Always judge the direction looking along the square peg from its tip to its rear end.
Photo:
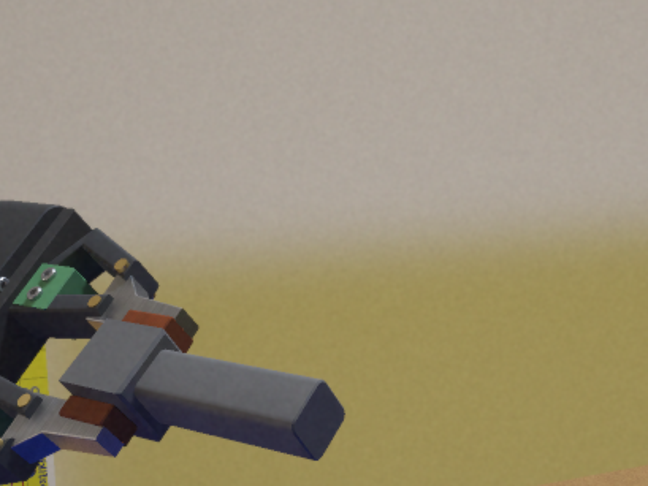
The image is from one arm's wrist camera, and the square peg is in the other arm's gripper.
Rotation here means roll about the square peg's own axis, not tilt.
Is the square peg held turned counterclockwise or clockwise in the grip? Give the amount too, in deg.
Clockwise, 3.4°
